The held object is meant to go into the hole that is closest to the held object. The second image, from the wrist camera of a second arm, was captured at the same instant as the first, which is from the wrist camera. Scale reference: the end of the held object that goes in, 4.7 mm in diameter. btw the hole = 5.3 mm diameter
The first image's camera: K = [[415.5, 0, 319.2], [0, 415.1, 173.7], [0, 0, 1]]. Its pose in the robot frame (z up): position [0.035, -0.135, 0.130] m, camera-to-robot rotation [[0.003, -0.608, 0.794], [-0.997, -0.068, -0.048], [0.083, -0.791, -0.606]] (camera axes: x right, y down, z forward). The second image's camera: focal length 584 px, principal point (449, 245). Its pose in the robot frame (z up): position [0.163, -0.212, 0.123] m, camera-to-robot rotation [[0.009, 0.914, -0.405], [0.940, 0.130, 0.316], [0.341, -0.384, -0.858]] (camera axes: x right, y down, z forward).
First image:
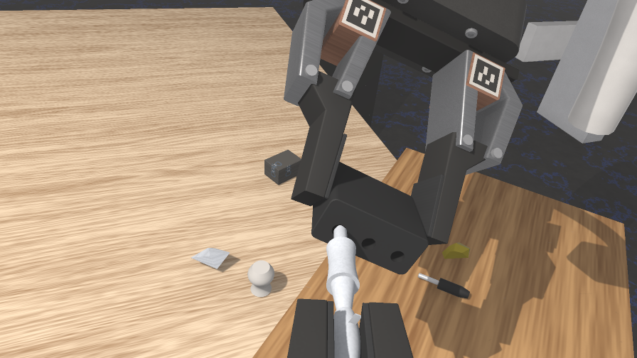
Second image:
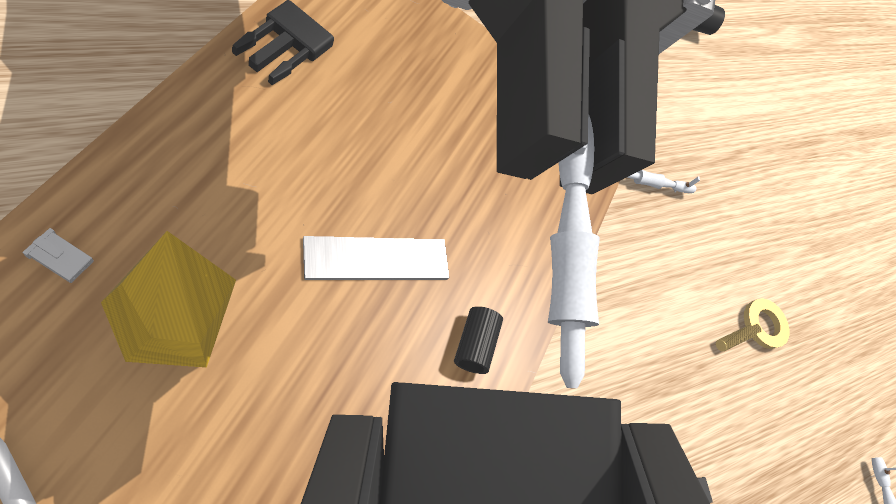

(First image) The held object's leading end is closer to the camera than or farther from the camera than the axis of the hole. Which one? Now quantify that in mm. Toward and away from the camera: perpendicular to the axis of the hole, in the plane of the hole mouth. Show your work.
The first image: tip at (340, 227), hole at (338, 230)
The second image: tip at (571, 388), hole at (564, 396)
Let g be the gap along the axis, d the offset away from the first image's camera, and s the offset to the right in the first image
s ≈ 0.5 mm
In the first image it looks -1.2 mm out along the axis: 0.58 g + 0.82 d = -1.2
In the second image it looks 1.7 mm out along the axis: 1.0 g - 0.02 d + 0.02 s = 1.7
Solving: g = 1.6 mm, d = -2.6 mm
Answer: closer, 2.6 mm
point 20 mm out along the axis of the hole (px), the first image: (340, 266)
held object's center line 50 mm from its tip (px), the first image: (345, 340)
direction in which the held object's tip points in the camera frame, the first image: [0.02, -0.46, 0.89]
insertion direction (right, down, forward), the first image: [0.02, -0.46, 0.89]
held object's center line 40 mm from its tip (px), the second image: (575, 192)
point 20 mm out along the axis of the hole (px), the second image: (567, 295)
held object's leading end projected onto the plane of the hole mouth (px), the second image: (571, 396)
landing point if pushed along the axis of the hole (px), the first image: (339, 224)

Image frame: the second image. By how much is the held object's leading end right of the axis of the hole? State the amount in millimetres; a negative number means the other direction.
1.3

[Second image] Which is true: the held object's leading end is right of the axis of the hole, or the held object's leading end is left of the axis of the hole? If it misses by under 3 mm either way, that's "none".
none
